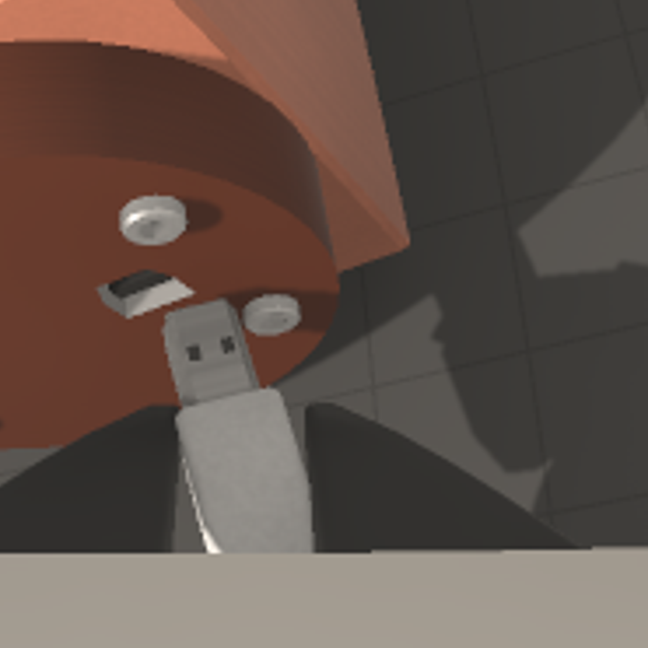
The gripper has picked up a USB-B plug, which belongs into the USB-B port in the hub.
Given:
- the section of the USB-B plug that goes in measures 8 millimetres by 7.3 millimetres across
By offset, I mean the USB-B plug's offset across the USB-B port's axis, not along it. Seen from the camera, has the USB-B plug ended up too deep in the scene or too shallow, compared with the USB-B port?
Too deep

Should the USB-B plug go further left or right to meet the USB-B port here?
left

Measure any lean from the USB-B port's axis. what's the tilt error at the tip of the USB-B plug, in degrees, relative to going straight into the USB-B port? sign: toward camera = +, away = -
-4°

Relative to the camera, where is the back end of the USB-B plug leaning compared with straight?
Toward the camera

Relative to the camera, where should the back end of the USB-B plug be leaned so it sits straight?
Away from the camera

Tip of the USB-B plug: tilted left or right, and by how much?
Left by 8°

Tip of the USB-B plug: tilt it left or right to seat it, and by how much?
Right by 8°

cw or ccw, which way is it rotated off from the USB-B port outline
cw

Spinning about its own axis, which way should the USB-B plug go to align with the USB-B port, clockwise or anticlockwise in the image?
It should go anticlockwise.
